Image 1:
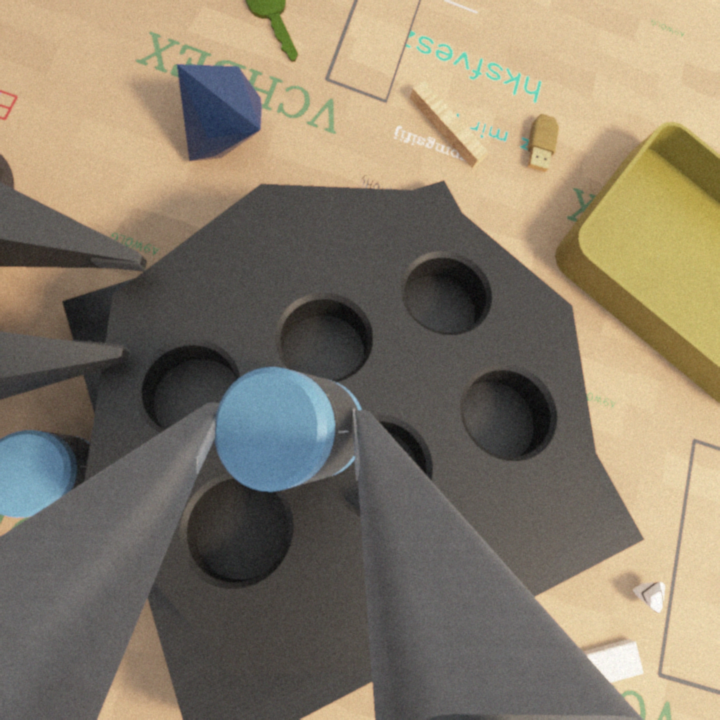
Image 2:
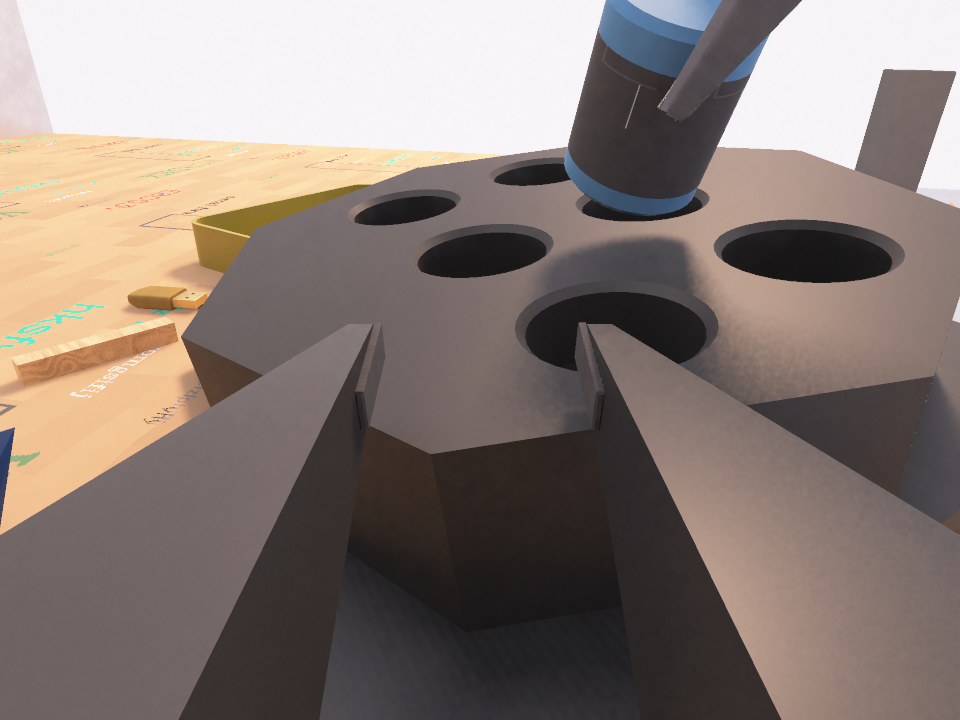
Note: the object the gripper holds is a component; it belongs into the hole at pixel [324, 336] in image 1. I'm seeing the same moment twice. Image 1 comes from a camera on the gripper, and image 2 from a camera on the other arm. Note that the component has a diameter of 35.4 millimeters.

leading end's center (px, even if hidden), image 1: [319, 427]
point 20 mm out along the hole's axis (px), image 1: [325, 317]
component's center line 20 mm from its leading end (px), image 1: [298, 428]
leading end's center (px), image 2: [627, 179]
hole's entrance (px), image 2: [480, 248]
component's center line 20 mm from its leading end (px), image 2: [653, 107]
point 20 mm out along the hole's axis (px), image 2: [472, 176]
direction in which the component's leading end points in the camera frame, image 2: [-0.12, 0.63, 0.77]
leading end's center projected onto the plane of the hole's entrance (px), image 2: [626, 229]
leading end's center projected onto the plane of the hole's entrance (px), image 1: [318, 435]
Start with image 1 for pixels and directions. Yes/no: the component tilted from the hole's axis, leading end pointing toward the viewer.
no
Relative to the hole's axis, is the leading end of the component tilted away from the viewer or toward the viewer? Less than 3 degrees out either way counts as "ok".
away
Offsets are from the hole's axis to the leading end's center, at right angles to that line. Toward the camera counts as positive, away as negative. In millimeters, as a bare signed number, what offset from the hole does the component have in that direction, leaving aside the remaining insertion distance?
41.0
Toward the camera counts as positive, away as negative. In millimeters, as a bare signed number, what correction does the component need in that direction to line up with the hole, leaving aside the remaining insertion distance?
-41.0
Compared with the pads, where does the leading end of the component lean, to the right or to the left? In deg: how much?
20 degrees right
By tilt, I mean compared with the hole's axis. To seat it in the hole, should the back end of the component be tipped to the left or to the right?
right
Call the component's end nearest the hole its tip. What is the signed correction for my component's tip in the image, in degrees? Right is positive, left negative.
-20°
